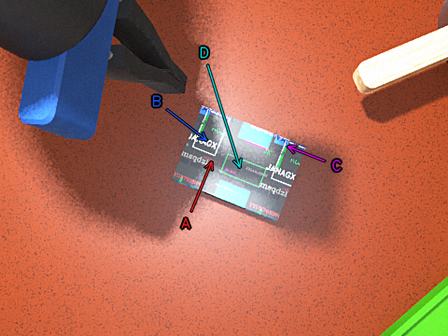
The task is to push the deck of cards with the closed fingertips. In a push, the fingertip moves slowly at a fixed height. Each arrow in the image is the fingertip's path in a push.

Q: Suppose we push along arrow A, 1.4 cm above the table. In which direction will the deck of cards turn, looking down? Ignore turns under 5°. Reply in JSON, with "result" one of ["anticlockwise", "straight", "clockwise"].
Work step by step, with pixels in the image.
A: The push goes from [191, 211] to [211, 161].
In the image, it goes mostly up.
The center of mass is at [239, 164].
The push's line passes left of the center of mass.
Pushing up, left of the center of mass, turns it clockwise.
Answer: {"result": "clockwise"}
